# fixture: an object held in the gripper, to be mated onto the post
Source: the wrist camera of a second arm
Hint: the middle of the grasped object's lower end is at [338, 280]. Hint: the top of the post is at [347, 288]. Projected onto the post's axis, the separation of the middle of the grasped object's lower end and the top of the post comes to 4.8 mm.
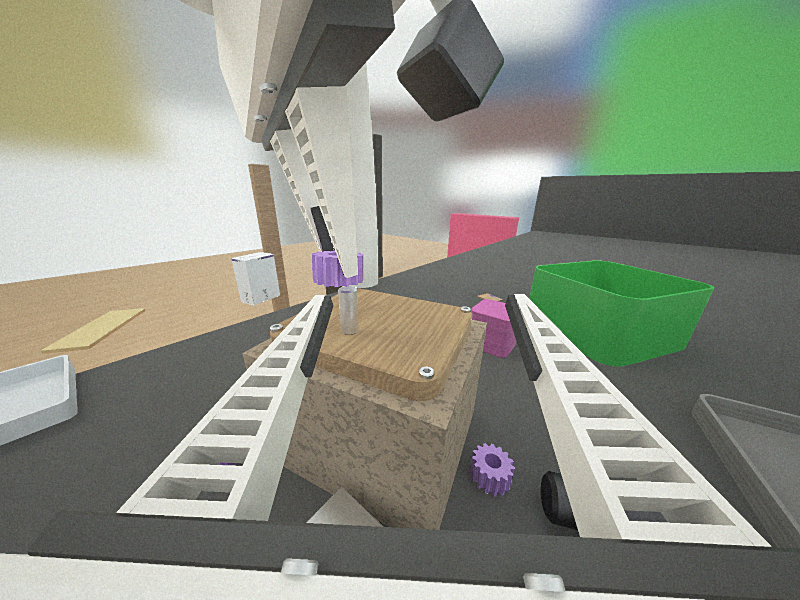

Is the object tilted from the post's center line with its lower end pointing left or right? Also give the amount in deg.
Left, 2 degrees

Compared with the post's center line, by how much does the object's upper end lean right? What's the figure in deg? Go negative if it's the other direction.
2

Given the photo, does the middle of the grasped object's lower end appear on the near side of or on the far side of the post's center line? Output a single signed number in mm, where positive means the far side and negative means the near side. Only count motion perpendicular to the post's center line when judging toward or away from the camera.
-1.6

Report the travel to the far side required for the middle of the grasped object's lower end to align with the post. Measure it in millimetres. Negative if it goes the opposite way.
1.6

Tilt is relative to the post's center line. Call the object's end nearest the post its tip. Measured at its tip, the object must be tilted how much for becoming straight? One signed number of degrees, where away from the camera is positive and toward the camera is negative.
+4°

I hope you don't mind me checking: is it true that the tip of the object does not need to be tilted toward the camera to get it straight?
Yes
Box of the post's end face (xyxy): [339, 286, 355, 291]
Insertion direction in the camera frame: [-0.02, 0.93, 0.37]
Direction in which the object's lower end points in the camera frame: [-0.04, 0.95, 0.30]
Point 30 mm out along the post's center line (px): [343, 226]
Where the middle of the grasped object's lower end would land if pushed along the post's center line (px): [339, 290]
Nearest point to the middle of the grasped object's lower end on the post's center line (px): [346, 279]
